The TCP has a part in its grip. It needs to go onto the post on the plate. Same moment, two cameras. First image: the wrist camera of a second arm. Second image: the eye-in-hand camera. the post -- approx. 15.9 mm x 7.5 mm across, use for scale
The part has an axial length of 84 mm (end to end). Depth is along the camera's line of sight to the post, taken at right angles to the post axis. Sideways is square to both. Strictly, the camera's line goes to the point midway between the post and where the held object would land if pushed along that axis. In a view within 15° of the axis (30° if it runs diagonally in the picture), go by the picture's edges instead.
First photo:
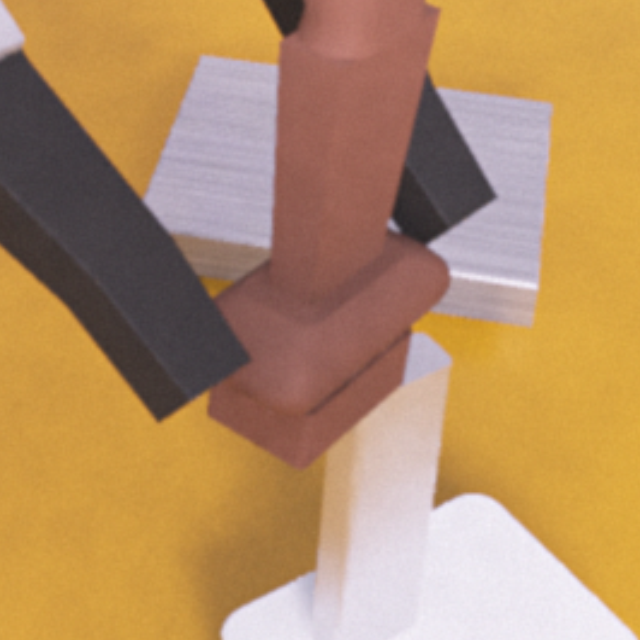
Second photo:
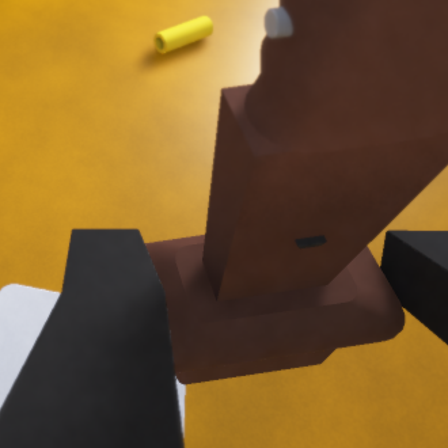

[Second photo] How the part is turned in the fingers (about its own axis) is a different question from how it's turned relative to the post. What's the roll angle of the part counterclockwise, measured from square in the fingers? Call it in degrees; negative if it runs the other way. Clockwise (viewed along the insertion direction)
7
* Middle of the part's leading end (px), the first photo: (306, 398)
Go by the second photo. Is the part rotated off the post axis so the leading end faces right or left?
Right
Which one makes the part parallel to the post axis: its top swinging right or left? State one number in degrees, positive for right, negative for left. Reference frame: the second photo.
4
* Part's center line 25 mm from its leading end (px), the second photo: (271, 257)
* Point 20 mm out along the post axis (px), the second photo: (153, 278)
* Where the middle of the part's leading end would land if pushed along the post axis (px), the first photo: (305, 420)
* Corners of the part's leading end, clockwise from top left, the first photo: (202, 415), (311, 330), (406, 382), (301, 474)
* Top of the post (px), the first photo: (392, 366)
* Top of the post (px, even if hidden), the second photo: (135, 328)
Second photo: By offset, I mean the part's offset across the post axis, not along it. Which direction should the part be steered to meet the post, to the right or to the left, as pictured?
It should be steered to the left.
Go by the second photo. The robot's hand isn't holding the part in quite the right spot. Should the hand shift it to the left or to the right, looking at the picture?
It should shift it to the left.
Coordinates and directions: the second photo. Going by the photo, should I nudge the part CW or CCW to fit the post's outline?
Nudge it 19° CW.
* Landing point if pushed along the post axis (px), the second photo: (229, 335)
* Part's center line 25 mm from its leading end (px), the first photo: (330, 238)
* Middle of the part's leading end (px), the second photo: (235, 327)
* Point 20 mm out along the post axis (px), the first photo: (405, 249)
